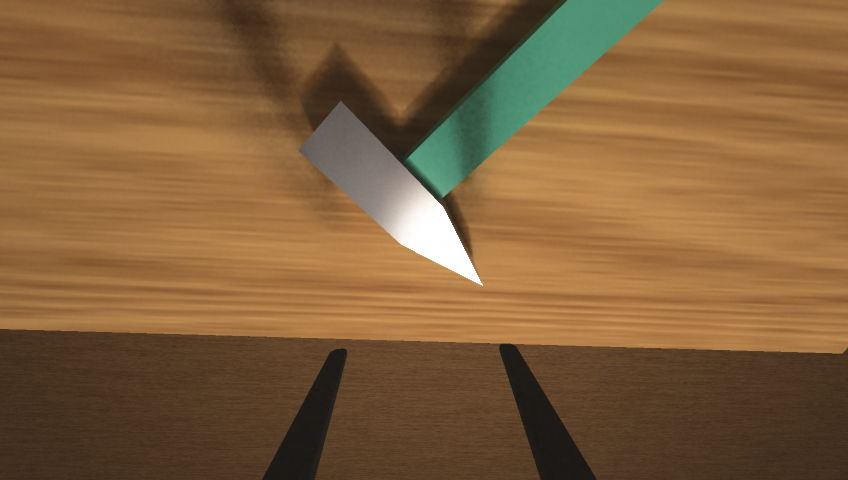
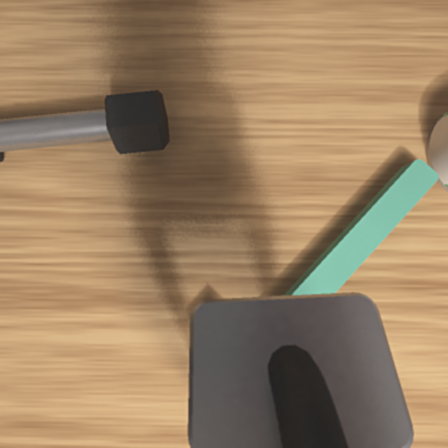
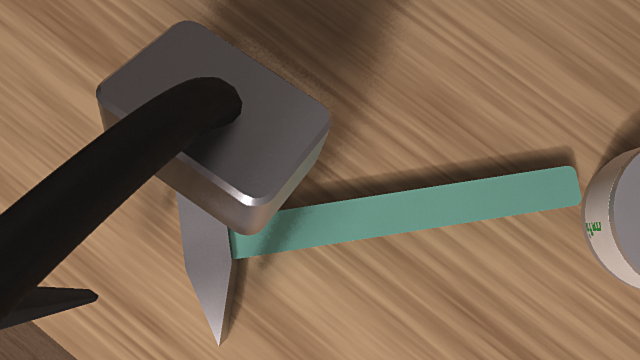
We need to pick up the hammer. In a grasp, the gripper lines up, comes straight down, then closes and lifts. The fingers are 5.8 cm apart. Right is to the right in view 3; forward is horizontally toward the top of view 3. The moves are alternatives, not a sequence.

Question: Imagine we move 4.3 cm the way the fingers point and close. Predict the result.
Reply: The fingers miss it, and close on air.

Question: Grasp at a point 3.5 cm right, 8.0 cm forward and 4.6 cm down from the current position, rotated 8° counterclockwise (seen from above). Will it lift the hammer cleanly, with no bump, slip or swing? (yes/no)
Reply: no
